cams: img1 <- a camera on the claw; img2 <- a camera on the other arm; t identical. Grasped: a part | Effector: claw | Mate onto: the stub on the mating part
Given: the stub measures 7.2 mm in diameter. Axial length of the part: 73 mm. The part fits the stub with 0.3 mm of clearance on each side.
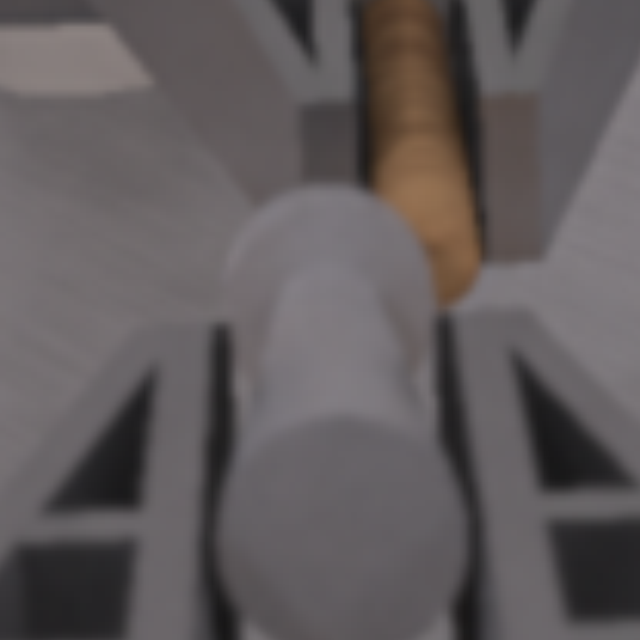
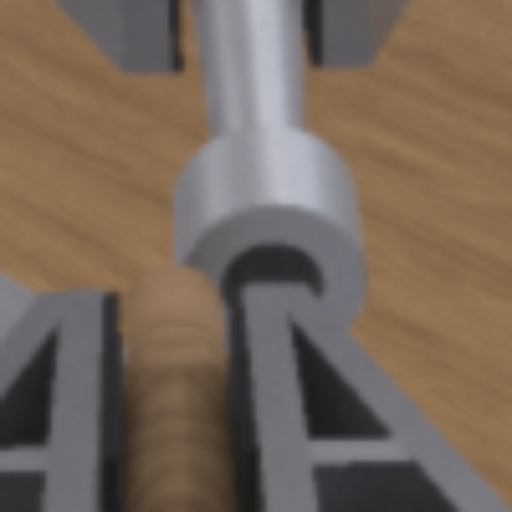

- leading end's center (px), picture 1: [327, 285]
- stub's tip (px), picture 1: [431, 271]
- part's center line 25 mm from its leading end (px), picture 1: [331, 352]
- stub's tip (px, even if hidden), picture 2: [173, 302]
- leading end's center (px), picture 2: [272, 286]
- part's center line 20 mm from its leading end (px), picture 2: [259, 141]
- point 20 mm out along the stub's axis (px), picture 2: [170, 204]
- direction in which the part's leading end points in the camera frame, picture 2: [0.00, 0.46, -0.89]
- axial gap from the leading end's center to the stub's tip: 2 mm
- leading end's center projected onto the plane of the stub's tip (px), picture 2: [273, 297]
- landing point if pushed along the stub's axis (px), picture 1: [327, 273]
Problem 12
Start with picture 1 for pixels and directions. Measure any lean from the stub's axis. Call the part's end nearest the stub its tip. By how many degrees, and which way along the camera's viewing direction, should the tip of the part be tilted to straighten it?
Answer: 13° toward the camera
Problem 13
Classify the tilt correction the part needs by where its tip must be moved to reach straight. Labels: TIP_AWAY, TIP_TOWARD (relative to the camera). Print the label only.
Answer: TIP_TOWARD
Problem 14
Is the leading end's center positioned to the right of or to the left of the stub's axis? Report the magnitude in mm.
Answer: left, 7 mm
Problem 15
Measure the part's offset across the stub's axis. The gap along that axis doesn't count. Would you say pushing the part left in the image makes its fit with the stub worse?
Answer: Yes
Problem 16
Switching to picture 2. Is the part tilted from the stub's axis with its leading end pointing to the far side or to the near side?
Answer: far side
